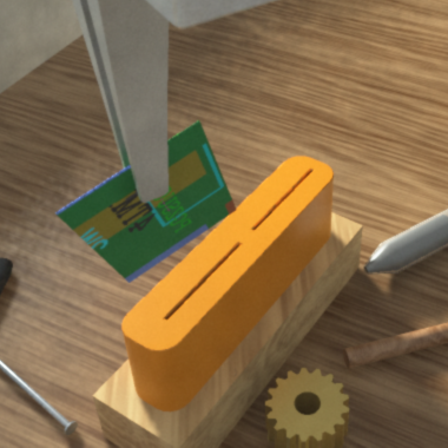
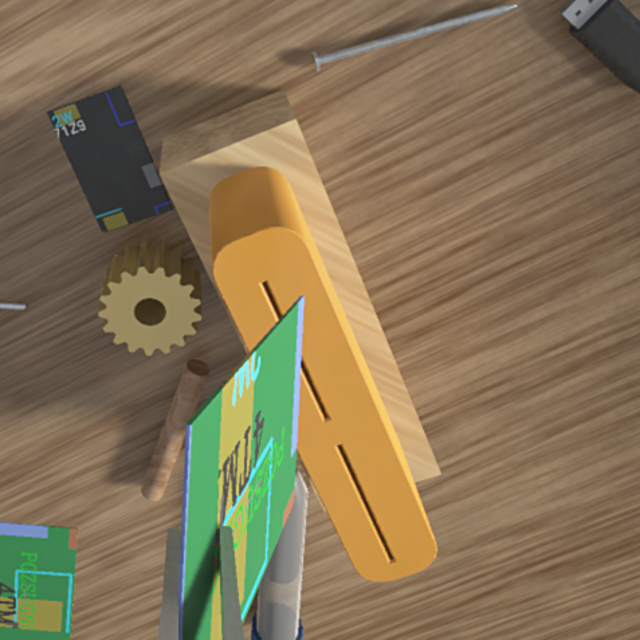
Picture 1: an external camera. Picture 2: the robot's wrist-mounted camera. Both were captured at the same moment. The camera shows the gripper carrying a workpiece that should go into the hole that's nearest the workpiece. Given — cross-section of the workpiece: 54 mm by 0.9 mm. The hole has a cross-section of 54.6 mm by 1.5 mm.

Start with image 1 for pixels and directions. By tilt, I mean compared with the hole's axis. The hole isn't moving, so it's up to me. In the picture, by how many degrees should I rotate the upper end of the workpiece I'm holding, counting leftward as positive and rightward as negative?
-9°

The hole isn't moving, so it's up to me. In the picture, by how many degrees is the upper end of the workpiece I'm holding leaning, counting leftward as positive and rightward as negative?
9°

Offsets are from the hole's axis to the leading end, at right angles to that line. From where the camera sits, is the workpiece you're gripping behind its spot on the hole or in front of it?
In front

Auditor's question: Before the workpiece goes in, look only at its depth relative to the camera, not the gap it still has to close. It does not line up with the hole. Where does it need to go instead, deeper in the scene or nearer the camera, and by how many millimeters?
Deeper in the scene, 8.2 mm

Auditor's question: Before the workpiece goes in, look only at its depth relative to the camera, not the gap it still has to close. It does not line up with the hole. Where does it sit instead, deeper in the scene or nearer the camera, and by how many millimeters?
Nearer the camera, 8.2 mm

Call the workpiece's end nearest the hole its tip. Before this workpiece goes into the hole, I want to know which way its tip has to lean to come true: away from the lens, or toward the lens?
Toward the lens

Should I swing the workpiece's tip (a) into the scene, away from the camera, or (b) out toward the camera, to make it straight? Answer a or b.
b

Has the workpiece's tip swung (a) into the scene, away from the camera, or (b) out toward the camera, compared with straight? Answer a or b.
a

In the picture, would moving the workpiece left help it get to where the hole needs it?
No

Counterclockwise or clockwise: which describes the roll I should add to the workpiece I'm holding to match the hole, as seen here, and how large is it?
Counterclockwise, 23°.

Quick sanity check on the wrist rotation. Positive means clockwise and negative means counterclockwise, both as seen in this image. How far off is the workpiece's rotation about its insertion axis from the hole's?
23°
